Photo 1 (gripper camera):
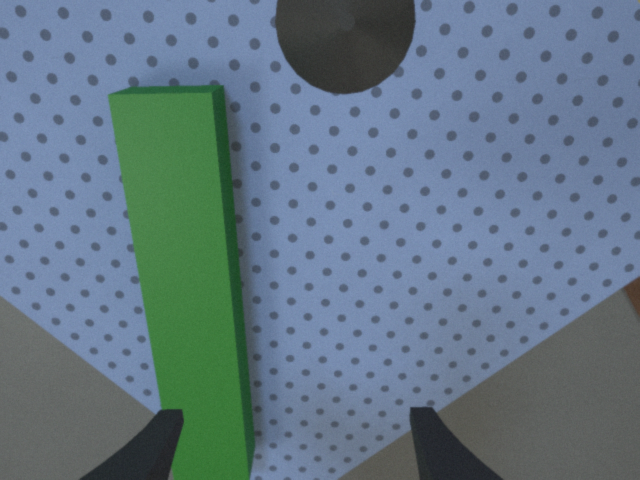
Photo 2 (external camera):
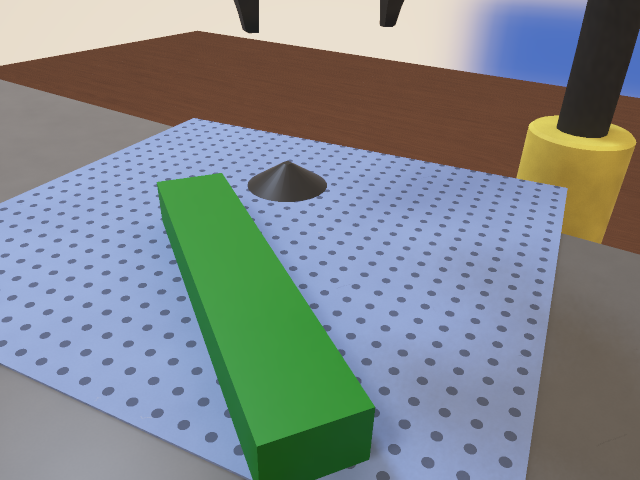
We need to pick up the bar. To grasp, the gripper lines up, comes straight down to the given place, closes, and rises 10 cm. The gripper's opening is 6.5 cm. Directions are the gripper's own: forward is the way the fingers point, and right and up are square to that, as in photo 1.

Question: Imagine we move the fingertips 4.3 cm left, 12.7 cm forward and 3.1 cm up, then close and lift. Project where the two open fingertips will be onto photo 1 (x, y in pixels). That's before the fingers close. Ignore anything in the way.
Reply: [152, 185] and [285, 183]

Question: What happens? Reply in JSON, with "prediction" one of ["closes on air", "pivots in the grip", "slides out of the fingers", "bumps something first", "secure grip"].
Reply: {"prediction": "bumps something first"}

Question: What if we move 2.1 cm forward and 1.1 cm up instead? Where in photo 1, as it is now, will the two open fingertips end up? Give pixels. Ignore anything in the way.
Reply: [195, 341] and [401, 339]

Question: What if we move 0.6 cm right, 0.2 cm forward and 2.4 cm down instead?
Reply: [215, 472] and [426, 471]

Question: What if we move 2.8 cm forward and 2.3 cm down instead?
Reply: [210, 411] and [395, 409]

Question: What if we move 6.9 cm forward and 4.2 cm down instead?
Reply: [234, 381] and [381, 379]

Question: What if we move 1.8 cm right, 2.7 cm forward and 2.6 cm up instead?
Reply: [252, 289] and [459, 286]
